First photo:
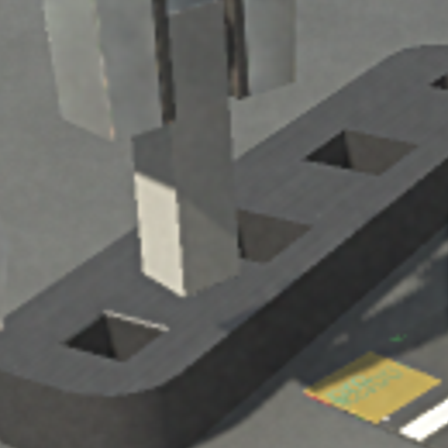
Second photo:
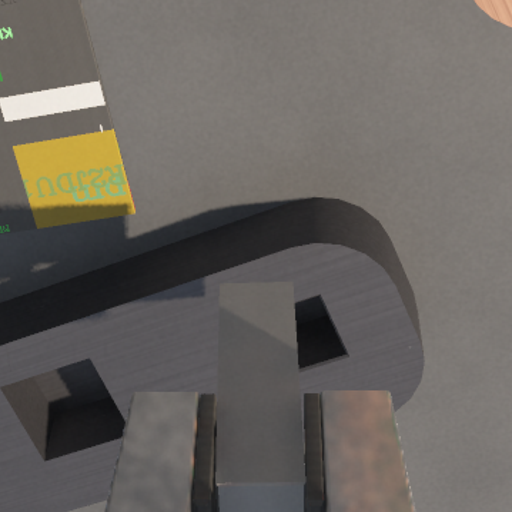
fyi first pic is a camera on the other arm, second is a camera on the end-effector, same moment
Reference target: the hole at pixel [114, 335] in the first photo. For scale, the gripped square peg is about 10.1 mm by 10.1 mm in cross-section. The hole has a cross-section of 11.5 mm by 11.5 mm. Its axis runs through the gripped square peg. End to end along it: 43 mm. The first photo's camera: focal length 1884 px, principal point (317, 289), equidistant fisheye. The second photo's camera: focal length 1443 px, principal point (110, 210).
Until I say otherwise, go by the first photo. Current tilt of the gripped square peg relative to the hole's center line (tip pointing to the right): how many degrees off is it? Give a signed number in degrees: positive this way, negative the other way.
1
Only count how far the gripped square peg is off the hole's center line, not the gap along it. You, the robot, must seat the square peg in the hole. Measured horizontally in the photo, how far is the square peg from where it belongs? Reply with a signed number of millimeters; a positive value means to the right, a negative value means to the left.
+12 mm
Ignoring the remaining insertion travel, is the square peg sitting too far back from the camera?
No.
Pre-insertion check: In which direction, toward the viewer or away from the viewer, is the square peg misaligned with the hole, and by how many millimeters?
Toward the viewer, 9 mm
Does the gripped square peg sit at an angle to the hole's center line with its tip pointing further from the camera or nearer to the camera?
Further
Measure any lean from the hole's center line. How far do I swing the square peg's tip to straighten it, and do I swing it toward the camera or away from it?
2°, toward the camera
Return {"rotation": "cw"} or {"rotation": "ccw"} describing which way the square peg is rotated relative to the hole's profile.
{"rotation": "cw"}
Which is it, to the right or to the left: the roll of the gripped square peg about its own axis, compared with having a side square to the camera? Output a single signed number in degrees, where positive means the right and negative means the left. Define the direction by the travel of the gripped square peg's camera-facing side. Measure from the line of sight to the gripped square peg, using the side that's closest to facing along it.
34
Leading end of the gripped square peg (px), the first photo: (191, 274)
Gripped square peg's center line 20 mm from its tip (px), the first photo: (182, 151)
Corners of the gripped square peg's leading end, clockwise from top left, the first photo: (143, 274), (199, 251), (240, 275), (184, 299)
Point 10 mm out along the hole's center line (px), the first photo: (109, 277)
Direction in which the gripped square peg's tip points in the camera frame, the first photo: [0.04, 0.87, 0.49]
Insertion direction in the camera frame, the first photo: [0.02, 0.89, 0.46]
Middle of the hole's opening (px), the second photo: (297, 337)
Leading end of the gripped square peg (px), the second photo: (257, 312)
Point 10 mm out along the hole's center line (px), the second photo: (297, 377)
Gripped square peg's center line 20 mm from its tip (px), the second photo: (259, 397)
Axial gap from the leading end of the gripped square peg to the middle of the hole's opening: 14 mm
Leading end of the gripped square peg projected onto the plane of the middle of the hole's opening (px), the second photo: (259, 259)
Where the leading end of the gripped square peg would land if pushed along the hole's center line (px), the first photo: (196, 358)
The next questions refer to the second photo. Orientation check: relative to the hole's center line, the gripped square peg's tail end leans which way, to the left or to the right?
Right
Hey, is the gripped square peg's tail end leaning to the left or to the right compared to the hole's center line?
Right
